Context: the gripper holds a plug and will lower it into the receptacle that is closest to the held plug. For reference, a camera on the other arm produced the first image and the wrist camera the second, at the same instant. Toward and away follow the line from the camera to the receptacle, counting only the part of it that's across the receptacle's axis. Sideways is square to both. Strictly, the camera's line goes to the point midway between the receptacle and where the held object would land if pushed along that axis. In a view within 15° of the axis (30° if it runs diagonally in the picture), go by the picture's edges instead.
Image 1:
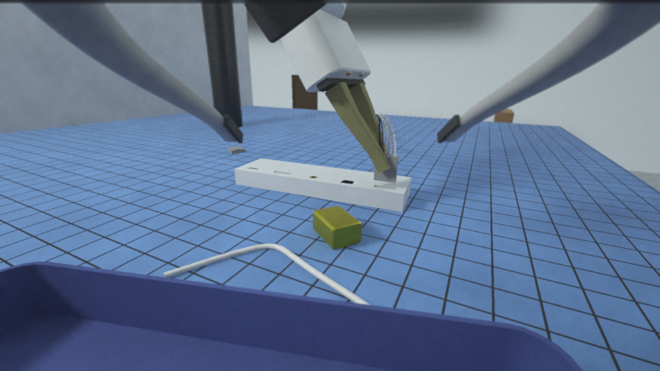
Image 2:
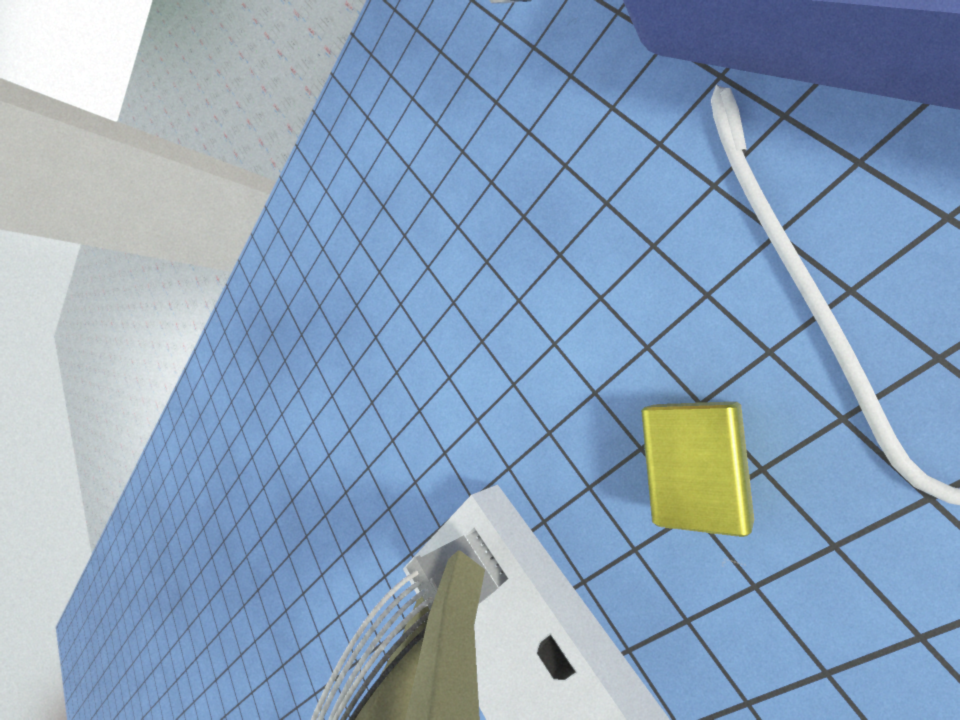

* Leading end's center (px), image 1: (384,180)
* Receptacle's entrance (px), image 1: (385,187)
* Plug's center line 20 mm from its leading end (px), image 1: (386,160)
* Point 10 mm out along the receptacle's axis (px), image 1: (385,177)
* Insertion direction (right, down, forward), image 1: [-0.01, 0.94, 0.34]
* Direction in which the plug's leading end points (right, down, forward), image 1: [-0.01, 0.94, 0.34]
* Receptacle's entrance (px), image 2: (486,556)
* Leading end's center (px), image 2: (476,564)
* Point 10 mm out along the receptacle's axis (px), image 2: (470,566)
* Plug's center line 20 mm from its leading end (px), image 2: (439,588)
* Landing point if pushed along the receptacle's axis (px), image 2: (487,558)
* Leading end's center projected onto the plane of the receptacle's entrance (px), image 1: (384,187)

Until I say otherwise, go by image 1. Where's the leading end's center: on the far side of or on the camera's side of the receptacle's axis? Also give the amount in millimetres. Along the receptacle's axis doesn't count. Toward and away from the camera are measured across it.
0 mm

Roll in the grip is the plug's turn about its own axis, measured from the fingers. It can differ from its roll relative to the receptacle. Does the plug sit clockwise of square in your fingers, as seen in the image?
No

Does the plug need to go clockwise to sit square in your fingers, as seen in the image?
Yes

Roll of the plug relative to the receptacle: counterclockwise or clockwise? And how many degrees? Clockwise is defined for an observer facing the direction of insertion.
0°

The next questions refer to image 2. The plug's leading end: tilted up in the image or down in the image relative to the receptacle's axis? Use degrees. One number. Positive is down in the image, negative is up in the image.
0
